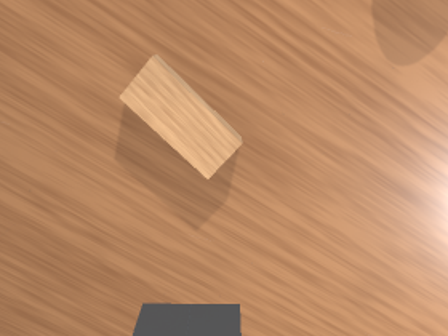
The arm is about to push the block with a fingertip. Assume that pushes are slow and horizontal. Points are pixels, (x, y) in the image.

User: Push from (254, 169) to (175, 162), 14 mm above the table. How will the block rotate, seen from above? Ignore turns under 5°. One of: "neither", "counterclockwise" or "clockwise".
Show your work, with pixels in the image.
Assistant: In the image, it goes mostly left.
The center of mass is at (183, 118).
The push's line passes below the center of mass.
Pushing left, below the center of mass, turns it clockwise.
Answer: clockwise
